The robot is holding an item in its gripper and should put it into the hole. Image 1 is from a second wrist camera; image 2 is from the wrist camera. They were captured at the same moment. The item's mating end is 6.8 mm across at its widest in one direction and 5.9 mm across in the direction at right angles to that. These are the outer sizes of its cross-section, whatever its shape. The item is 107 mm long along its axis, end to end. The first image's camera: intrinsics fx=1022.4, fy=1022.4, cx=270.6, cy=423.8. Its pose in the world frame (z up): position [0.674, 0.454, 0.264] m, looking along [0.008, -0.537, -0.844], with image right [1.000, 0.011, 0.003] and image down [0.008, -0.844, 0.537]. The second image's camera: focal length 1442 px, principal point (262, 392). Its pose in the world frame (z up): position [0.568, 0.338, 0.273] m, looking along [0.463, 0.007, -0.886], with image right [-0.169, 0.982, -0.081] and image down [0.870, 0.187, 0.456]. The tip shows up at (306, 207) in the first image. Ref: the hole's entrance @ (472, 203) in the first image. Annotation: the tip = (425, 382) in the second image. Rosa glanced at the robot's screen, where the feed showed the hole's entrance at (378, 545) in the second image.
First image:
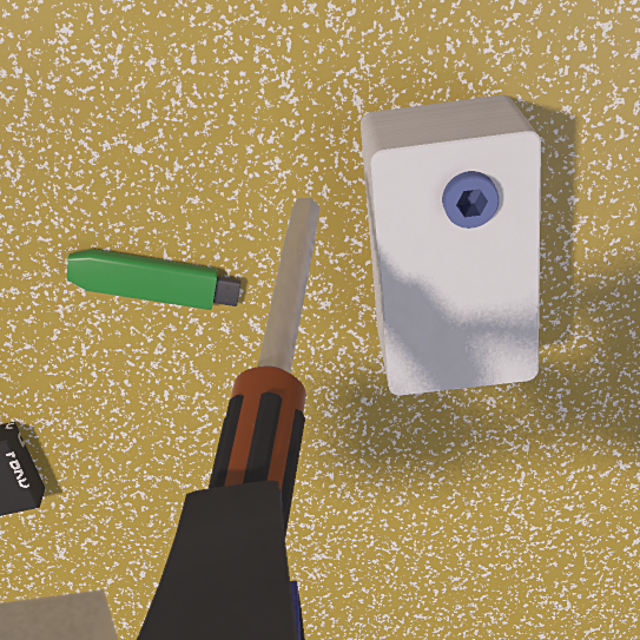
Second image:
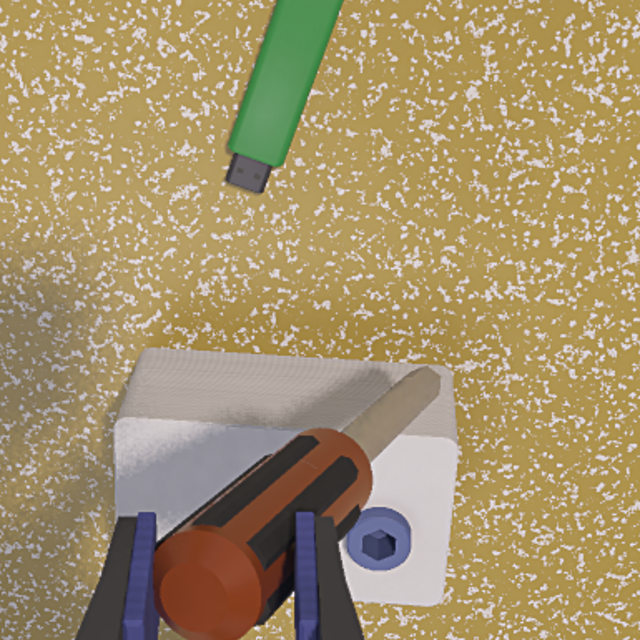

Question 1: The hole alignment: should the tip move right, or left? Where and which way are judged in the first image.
right
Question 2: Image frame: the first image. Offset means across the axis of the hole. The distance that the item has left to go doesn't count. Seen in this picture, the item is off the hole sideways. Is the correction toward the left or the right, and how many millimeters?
Toward the right, 37.4 mm
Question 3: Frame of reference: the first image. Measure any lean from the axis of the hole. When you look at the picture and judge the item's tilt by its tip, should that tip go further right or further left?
The tip should go further left.
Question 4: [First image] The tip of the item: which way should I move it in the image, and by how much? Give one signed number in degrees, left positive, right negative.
13.9°
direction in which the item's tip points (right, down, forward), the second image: [0.36, -0.24, 0.90]
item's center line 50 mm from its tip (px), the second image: (342, 459)
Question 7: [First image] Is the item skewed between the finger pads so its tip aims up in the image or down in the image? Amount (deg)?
up, 20.9°
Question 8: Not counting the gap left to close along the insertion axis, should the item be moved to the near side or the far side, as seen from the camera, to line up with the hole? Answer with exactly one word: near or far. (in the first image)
far
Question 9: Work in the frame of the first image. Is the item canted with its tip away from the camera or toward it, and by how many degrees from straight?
Tip toward the camera, 14.7°
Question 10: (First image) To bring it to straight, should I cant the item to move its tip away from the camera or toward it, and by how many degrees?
Tip away from the camera, 14.7°
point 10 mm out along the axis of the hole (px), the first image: (479, 218)
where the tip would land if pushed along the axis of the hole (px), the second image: (424, 371)
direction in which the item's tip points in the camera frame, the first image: [0.15, -0.77, 0.63]
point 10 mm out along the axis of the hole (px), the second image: (378, 573)
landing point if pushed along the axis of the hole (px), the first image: (305, 200)
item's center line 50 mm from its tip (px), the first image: (275, 362)
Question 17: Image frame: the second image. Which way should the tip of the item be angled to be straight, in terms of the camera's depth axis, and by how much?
Toward the camera, 12.7°
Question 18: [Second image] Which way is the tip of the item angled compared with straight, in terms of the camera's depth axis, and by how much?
Away from the camera, 12.7°
